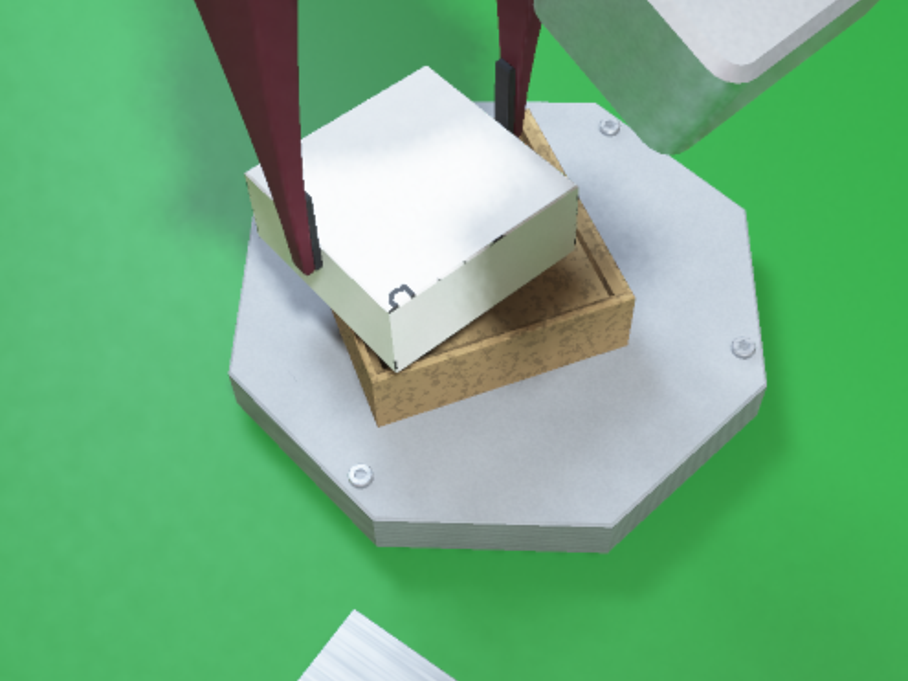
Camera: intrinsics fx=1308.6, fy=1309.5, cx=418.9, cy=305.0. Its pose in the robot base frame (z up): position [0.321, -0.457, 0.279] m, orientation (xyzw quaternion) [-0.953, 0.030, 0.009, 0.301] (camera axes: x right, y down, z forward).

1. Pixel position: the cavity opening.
(456, 234)
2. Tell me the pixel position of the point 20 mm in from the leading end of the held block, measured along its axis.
(409, 184)
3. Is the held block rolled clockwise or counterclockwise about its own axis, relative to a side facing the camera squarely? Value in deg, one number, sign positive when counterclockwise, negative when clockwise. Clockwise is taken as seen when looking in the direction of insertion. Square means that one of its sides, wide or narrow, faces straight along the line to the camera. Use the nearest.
35
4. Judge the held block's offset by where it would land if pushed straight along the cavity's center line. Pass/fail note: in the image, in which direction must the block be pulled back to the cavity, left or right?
Right
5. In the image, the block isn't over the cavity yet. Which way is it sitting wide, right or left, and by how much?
Left, 9.8 mm
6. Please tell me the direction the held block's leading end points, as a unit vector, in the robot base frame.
[0.02, -0.05, -1.00]
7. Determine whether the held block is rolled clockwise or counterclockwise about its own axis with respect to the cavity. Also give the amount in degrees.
counterclockwise, 19 degrees
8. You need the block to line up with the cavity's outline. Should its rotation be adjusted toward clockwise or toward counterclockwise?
It should be adjusted toward clockwise.
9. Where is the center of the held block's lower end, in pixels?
(414, 243)
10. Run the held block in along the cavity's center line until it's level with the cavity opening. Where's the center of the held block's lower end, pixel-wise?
(415, 251)
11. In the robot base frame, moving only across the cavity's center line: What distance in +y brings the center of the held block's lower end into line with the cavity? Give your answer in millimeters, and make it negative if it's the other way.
4.3
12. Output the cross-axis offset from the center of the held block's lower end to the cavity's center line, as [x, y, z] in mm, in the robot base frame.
[9.9, 4.3, 0.0]
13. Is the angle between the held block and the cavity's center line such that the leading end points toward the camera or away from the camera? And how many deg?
toward, 3 degrees
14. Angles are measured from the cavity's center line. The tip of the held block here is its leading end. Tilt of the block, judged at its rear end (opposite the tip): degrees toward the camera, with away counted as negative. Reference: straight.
-3°
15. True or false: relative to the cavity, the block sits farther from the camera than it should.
False
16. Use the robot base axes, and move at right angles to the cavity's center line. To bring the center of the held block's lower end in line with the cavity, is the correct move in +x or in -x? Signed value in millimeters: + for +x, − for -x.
9.9
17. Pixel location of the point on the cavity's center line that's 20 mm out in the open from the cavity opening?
(455, 179)
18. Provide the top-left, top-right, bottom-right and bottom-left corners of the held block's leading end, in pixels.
(258, 236), (430, 130), (575, 250), (396, 374)
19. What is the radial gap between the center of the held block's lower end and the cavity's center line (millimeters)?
10.8 mm
